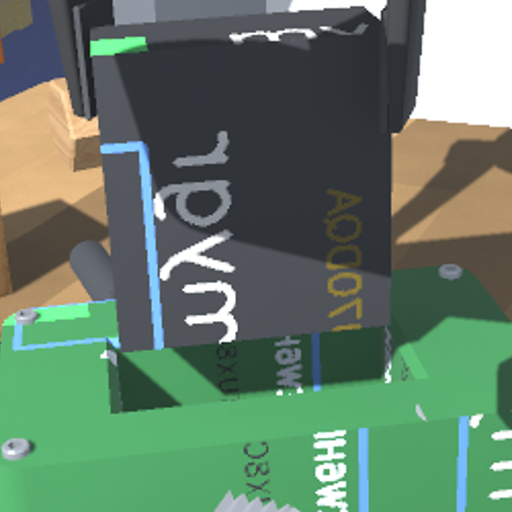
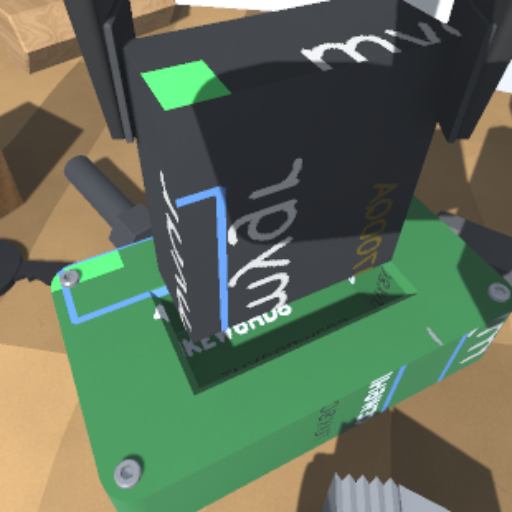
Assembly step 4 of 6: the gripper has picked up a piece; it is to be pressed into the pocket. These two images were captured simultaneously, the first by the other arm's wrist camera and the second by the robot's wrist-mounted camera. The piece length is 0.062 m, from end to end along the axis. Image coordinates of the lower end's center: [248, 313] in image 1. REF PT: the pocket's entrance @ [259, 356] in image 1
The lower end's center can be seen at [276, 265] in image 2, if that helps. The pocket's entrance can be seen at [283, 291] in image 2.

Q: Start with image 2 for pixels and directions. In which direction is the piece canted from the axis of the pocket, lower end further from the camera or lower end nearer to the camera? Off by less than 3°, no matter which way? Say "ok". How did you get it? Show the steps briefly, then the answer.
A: Lower end at [276, 265]
50 mm back along its center line: [290, 96]
If it were straight, that would be at [289, 97]
The difference has a component of 0.6 px further from the camera
At about 2.85 px/mm, that's 0.6 / 2.85 = 0.2 mm
Its upper end leans asin(0.2 / 50) = 0° that way
=> ok
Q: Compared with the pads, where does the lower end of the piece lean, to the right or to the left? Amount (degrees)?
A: left, 1°
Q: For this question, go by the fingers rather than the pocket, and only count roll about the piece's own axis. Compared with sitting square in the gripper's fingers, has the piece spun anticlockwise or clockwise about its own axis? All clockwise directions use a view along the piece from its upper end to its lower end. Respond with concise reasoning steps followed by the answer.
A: Across its lower end, its midline runs from [174, 304] to [364, 231]
Square in the fingers, that would run from [168, 264] to [384, 266]
So it's rolled about 26° anticlockwise
=> anticlockwise
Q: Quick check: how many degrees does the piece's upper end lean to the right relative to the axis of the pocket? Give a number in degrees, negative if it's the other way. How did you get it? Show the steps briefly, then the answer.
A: Lower end at [276, 265]
50 mm back along its center line: [290, 96]
If it were straight, that would be at [289, 97]
The difference has a component of 1.6 px to the right
At about 5.31 px/mm, that's 1.6 / 5.31 = 0.3 mm
Its upper end leans asin(0.3 / 50) = 0° that way
=> 0
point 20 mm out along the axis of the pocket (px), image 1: [255, 272]
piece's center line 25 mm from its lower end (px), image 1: [243, 204]
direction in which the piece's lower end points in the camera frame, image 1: [0.06, 0.92, 0.39]
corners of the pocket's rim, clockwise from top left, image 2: [158, 292], [347, 221], [408, 290], [199, 384]
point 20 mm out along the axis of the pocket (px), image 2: [288, 241]
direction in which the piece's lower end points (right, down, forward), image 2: [-0.01, 0.72, 0.69]
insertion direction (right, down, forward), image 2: [0.00, 0.72, 0.70]
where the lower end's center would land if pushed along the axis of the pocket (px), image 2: [274, 287]
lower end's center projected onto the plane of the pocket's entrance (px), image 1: [250, 351]
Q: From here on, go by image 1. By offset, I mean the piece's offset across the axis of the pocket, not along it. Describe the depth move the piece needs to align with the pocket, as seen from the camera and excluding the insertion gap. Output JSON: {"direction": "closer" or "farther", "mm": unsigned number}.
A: {"direction": "closer", "mm": 2.0}
